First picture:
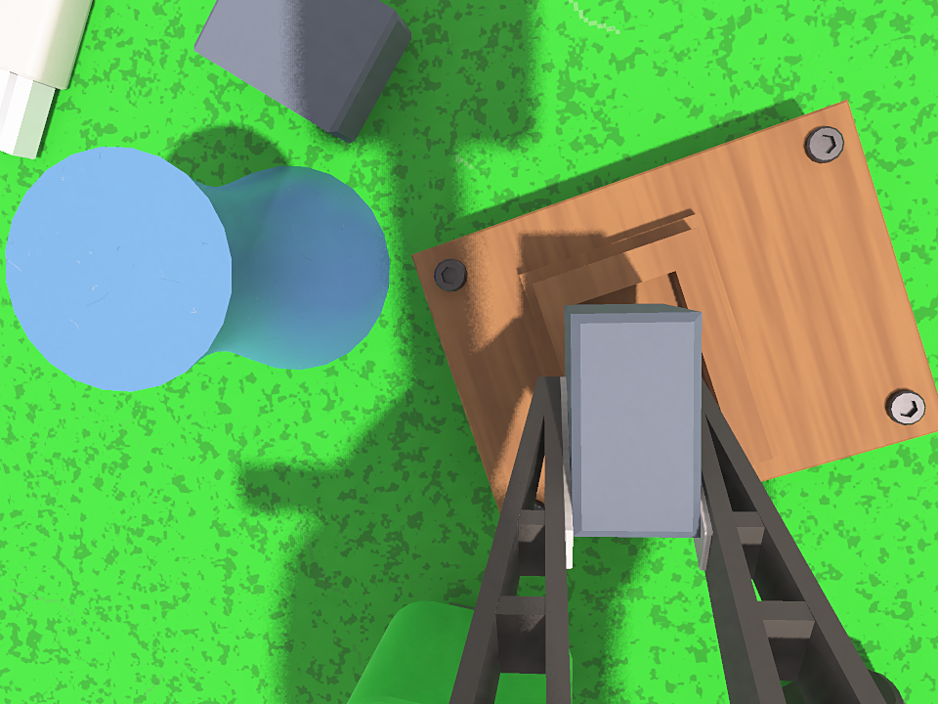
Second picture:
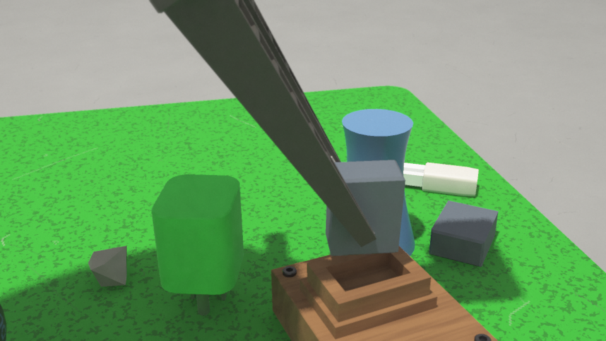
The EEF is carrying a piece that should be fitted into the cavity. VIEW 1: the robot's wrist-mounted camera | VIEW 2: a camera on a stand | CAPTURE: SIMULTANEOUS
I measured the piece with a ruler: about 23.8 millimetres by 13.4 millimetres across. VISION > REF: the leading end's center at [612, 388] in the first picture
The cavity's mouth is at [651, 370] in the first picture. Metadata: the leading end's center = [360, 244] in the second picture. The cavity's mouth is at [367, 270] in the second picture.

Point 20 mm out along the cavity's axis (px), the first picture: [665, 391]
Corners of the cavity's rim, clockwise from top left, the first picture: [574, 304], [675, 270], [729, 437], [628, 466]
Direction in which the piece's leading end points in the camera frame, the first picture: [0.10, -0.09, 0.99]
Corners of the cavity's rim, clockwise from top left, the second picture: [325, 267], [388, 250], [411, 272], [345, 291]
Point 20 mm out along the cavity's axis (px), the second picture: [370, 221]
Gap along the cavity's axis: 6.9 mm
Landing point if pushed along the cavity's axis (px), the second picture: [360, 260]
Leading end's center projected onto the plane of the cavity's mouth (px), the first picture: [610, 381]
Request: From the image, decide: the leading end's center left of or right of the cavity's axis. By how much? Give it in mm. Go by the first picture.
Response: Left, 6.0 mm
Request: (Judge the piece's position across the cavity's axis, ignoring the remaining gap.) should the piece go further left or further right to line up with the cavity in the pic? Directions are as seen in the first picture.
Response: further right
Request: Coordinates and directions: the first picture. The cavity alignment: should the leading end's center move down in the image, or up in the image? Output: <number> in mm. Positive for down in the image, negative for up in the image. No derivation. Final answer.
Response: -1.7
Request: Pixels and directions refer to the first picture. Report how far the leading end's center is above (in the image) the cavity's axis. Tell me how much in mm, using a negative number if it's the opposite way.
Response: -1.7
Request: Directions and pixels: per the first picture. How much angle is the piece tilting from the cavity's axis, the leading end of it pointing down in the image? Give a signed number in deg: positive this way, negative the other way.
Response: 1
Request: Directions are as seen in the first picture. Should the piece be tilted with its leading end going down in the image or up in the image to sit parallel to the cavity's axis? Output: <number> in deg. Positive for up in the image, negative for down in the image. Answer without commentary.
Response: 1
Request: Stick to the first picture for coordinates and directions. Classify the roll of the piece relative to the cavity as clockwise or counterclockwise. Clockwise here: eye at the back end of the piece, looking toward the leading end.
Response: Clockwise
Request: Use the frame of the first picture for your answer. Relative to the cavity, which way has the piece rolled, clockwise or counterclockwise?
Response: Clockwise
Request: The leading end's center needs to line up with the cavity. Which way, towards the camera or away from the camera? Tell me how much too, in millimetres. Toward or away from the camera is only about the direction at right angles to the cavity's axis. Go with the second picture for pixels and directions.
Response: Towards, 5.5 mm
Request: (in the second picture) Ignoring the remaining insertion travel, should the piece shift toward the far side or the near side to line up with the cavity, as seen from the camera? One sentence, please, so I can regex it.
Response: It should shift toward the near side.
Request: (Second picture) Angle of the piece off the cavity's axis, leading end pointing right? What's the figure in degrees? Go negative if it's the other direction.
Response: -1
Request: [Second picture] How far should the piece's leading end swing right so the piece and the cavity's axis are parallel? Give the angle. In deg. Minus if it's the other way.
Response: 1
